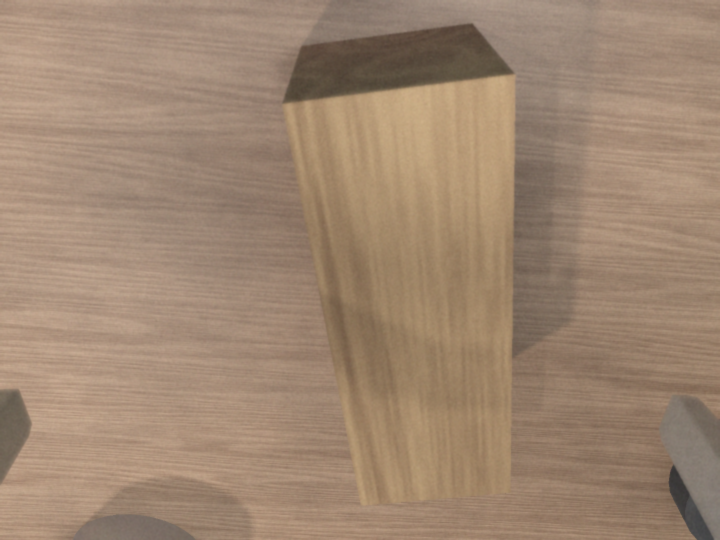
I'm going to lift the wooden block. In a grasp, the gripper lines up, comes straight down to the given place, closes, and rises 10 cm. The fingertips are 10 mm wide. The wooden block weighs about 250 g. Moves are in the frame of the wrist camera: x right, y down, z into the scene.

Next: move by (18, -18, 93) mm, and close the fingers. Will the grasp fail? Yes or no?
No

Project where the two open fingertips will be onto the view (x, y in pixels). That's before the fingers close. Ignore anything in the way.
(244, 284) and (574, 288)

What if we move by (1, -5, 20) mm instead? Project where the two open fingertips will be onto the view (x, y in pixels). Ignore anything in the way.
(87, 358) and (619, 363)

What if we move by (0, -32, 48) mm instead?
(134, 230) and (567, 236)
